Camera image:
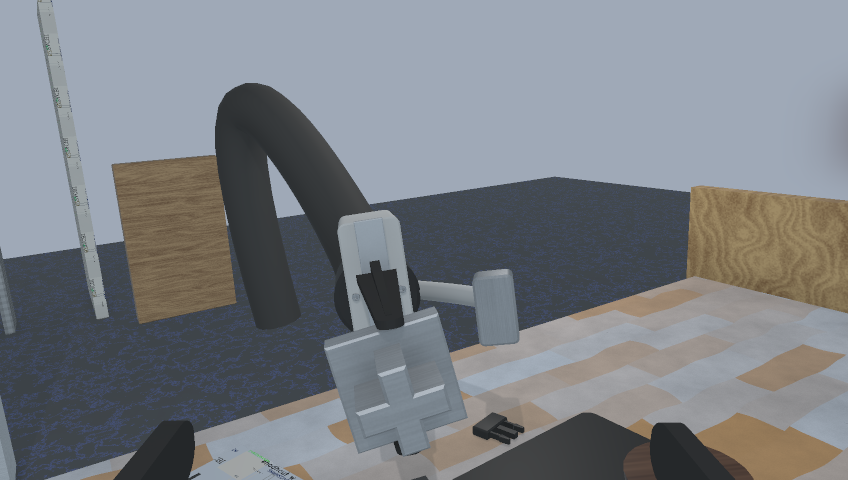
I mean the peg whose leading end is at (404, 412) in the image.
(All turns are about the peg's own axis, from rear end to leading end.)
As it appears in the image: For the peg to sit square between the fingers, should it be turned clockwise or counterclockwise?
clockwise
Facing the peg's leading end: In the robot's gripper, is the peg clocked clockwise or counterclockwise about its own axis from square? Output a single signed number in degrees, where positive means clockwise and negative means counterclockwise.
-8
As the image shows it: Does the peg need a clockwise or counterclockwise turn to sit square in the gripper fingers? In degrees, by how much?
8° clockwise
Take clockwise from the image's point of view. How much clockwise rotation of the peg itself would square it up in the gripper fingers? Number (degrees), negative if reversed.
8
